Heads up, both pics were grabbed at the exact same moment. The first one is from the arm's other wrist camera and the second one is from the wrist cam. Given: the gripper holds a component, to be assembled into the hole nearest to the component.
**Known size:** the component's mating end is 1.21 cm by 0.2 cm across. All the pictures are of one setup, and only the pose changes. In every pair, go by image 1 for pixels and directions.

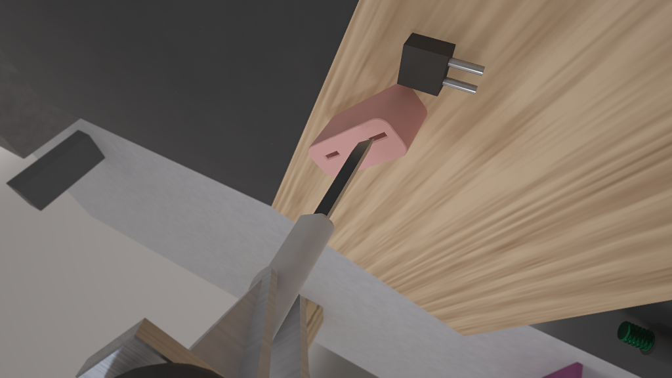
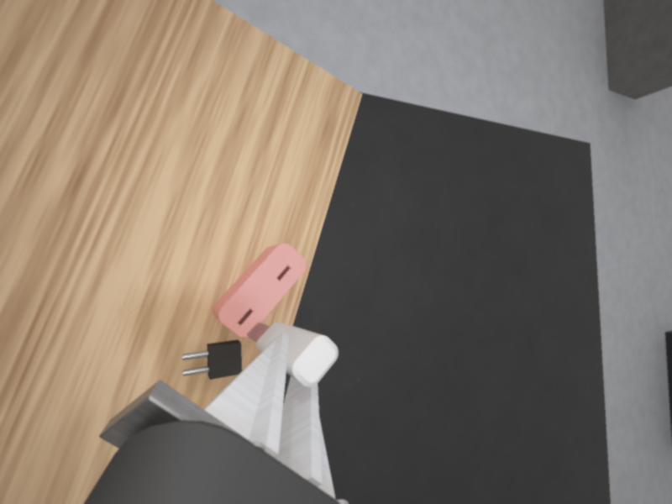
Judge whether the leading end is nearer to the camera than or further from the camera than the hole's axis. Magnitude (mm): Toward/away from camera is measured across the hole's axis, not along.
6.0 mm nearer
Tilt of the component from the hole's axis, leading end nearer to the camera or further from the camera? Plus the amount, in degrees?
2° nearer
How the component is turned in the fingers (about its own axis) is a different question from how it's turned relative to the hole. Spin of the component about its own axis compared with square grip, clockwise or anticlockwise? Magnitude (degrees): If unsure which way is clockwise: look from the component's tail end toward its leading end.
4° clockwise
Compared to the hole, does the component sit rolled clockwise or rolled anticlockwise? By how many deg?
4° clockwise
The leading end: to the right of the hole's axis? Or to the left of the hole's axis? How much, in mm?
4.3 mm left
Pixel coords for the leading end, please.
[366, 141]

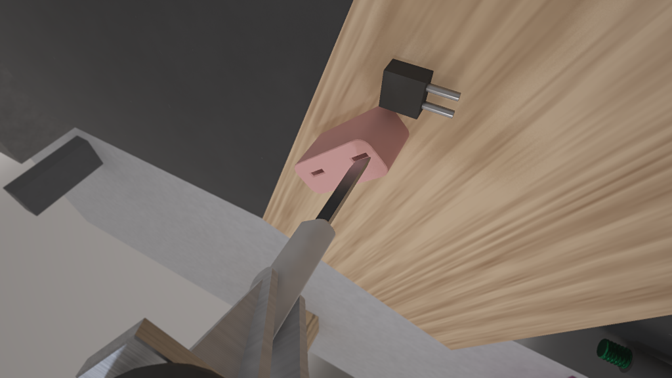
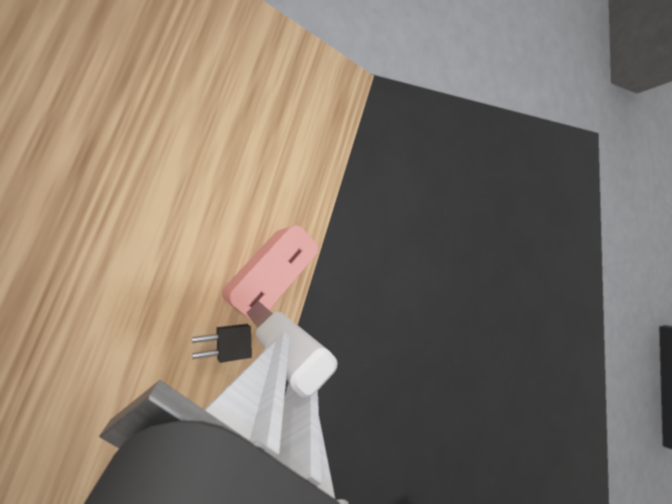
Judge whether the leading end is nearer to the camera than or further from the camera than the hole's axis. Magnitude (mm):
5.4 mm nearer
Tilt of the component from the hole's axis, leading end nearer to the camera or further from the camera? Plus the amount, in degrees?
5° further
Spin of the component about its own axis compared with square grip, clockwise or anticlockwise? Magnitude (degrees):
5° clockwise
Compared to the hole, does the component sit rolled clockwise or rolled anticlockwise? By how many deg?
5° clockwise
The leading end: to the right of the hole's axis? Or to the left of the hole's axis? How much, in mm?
2.5 mm right
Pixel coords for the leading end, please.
[363, 159]

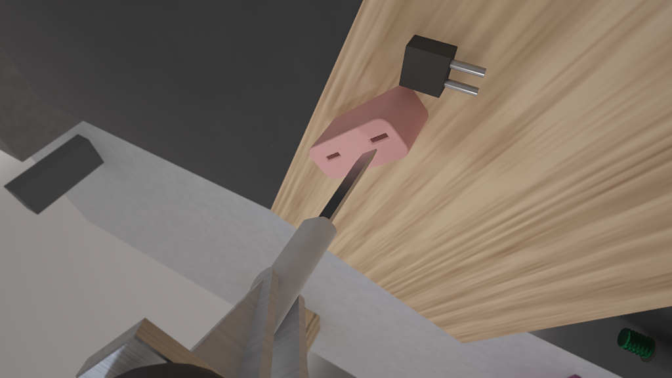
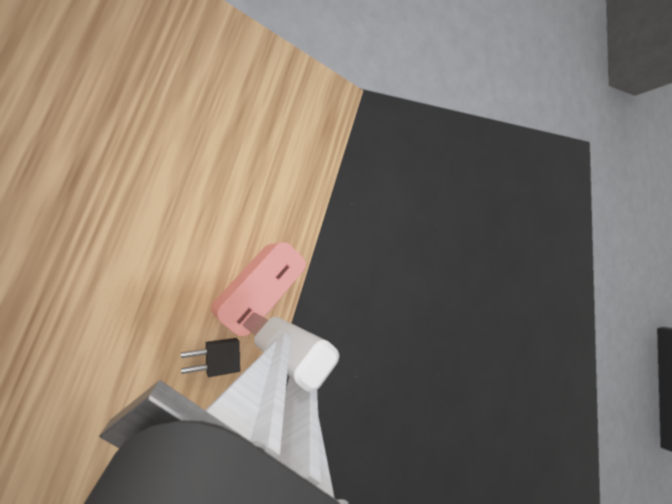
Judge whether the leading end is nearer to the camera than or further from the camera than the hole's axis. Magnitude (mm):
0.0 mm
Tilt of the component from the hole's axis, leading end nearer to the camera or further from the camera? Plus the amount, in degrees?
0°
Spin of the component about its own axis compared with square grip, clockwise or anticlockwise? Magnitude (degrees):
0°
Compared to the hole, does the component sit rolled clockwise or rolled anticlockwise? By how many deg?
0°
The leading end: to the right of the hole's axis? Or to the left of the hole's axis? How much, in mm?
0.0 mm
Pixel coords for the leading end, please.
[369, 151]
